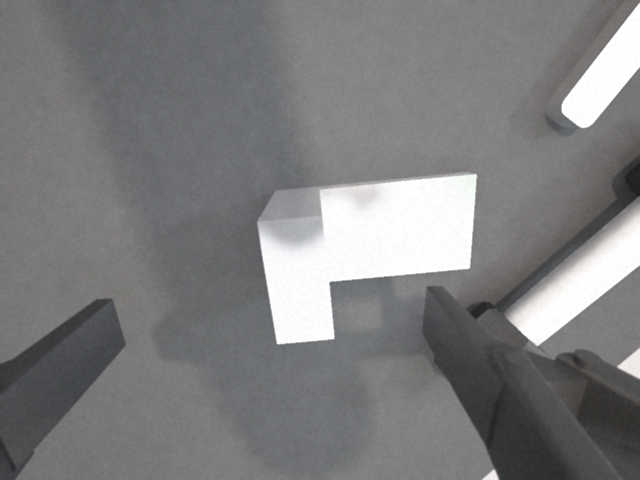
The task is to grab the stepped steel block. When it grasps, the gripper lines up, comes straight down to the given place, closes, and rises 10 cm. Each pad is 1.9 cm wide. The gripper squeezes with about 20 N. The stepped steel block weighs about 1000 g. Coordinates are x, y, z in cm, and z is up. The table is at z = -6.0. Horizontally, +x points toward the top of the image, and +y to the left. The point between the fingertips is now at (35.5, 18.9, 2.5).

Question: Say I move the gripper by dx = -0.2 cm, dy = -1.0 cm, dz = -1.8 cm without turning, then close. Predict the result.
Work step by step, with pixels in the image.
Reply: Open fingertips: (172, 301) and (432, 291)
Their height above the table: 6.8 cm
Way in: clear.
Between the pads: nothing. They close 0.4 cm short of it.
Answer: The fingers miss it, and close on air.

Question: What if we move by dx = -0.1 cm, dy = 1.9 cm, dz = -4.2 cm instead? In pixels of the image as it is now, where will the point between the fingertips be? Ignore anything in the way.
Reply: (243, 268)

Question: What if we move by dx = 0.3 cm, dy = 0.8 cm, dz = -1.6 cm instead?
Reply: (256, 286)

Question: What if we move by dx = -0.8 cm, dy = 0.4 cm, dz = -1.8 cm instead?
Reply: (268, 309)

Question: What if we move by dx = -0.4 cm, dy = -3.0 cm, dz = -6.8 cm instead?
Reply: (342, 252)

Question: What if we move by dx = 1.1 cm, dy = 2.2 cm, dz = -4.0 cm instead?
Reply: (233, 245)

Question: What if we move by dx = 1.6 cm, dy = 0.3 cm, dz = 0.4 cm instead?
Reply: (258, 280)

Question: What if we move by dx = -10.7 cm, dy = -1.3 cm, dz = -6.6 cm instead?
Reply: (313, 399)
